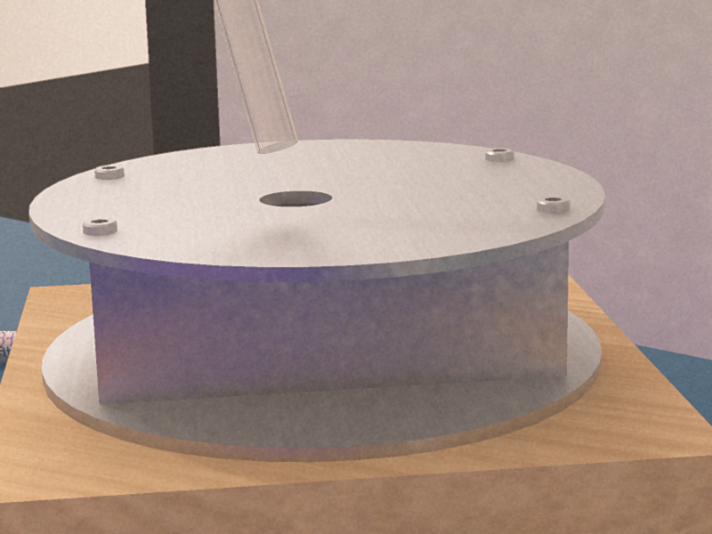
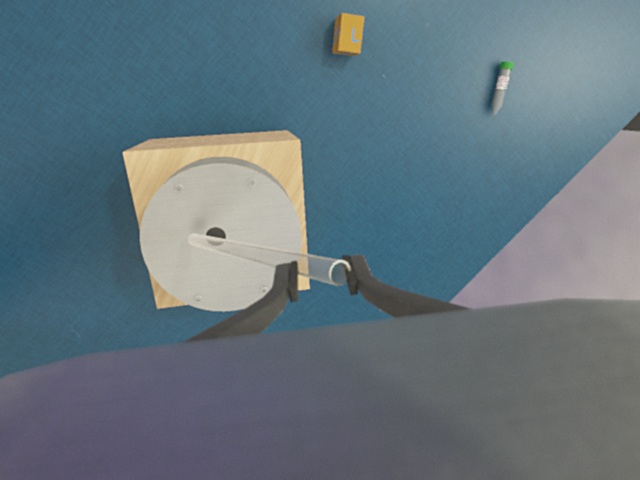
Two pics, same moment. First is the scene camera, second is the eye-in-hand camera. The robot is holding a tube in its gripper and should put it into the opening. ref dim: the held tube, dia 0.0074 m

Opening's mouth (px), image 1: [295, 198]
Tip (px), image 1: [277, 147]
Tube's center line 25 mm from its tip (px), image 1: [239, 12]
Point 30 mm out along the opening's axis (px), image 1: [290, 35]
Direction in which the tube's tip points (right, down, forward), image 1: [0.28, 0.95, -0.11]
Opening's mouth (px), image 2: [215, 236]
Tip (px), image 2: [193, 239]
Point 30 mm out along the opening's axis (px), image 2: [212, 253]
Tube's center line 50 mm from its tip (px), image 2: [218, 245]
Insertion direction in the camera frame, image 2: [-0.19, -0.34, 0.92]
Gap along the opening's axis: 12 mm
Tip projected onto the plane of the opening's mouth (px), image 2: [195, 233]
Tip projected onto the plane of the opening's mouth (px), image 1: [280, 215]
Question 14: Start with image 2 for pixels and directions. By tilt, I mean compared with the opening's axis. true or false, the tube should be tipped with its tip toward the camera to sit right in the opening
true
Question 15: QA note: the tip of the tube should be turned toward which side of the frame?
Right
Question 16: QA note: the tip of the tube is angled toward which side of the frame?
Left
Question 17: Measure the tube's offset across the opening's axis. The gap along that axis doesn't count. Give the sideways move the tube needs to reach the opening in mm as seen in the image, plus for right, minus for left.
+13 mm
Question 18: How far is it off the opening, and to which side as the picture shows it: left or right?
13 mm to the left
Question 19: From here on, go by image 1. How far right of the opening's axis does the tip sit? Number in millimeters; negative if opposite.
-3
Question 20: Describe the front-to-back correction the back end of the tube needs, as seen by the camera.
Leaning toward the camera
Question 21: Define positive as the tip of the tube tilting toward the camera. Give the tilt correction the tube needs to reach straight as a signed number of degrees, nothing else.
-22
